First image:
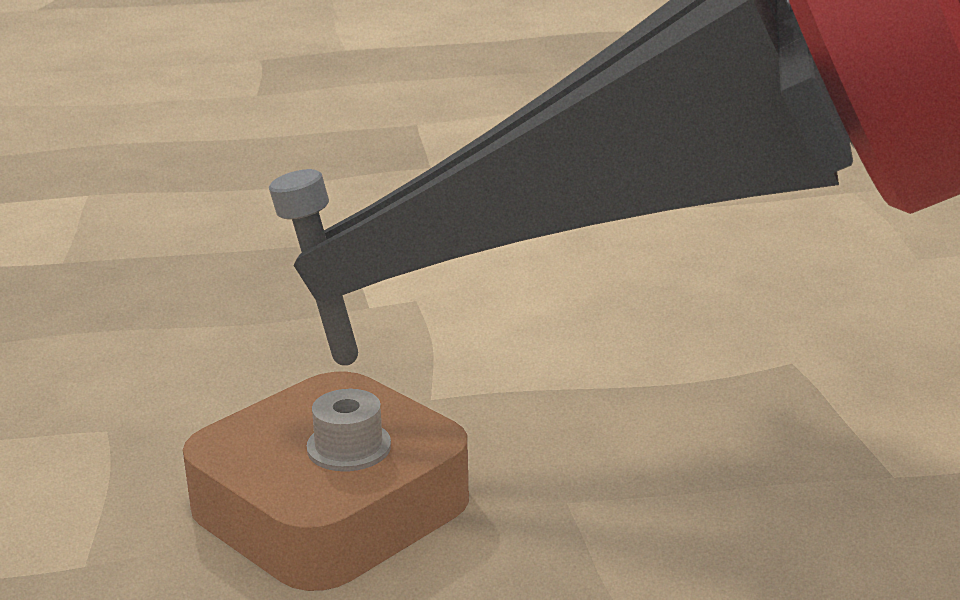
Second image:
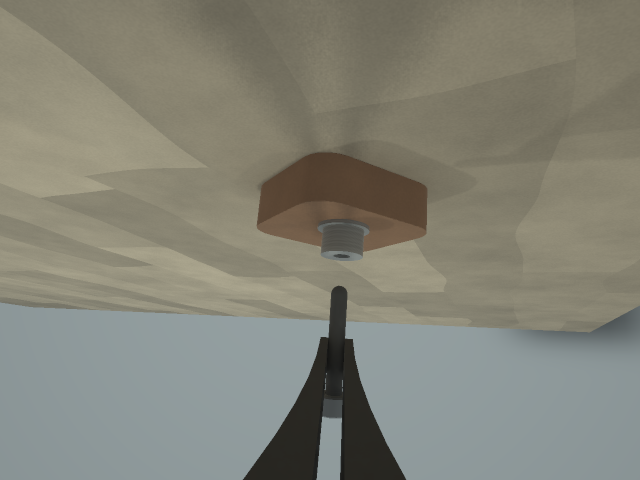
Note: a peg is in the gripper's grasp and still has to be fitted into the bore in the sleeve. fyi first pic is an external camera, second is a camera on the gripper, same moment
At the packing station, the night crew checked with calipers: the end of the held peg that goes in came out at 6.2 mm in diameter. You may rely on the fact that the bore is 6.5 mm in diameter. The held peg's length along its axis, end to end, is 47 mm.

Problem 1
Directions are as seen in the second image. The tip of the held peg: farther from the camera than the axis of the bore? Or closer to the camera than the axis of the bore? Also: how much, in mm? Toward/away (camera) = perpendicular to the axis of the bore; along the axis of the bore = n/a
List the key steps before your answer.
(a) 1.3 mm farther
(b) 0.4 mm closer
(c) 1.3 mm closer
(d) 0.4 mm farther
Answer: The second image: tip at (339, 285), bore at (341, 256)
The first image: tip at (348, 363), bore at (346, 406)
Let g be the gap along the axis, d the offset away from the second image's camera, and s the offset to the right in the second image
s ≈ 0.1 mm
In the second image it looks 11.2 mm out along the axis: 0.97 g + 0.23 d = 11.2
In the first image it looks 1.2 mm across the axis (right is positive): -0.96 d - 0.3 s = 1.2
Solving: g = 11.9 mm, d = -1.3 mm
Answer: c

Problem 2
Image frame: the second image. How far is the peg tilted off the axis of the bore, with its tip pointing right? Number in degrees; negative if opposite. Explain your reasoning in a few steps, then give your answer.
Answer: Tip at (339, 285)
30 mm back along its center line: (335, 366)
If it were straight, that would be at (334, 368)
The difference has a component of 0.9 px right
At about 2.74 px/mm, that's 0.9 / 2.74 = 0.3 mm
Its tail end leans asin(0.3 / 30) = 1° that way, so its tip points left
Answer: -1

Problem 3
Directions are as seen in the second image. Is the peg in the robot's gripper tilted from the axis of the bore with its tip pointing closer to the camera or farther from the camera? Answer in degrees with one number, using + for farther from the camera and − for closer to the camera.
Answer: -11

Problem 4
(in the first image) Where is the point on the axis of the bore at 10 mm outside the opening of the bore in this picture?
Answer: (343, 369)

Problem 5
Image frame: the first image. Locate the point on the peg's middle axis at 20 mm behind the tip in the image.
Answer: (326, 288)

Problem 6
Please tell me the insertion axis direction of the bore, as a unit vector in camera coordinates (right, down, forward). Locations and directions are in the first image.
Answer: [0.02, 0.89, 0.45]

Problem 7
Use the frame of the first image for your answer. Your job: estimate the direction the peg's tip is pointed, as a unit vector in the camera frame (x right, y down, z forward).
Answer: [0.21, 0.88, 0.42]

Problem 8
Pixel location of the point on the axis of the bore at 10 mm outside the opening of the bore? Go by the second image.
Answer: (339, 281)

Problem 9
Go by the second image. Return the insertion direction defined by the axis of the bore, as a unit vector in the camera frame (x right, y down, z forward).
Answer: [0.08, -0.96, 0.26]

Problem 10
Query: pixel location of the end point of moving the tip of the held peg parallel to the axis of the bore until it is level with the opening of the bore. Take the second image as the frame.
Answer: (341, 255)

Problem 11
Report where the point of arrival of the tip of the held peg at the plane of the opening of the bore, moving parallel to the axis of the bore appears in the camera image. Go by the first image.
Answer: (351, 406)

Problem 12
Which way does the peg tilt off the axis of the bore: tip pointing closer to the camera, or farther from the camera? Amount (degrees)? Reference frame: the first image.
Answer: 3° closer

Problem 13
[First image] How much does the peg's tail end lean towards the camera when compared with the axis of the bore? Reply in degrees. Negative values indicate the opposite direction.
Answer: -3

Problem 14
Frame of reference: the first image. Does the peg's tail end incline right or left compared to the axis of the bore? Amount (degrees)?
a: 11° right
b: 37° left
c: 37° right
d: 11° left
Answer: d

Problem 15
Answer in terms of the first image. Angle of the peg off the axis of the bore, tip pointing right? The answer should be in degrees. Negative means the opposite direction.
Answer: 11
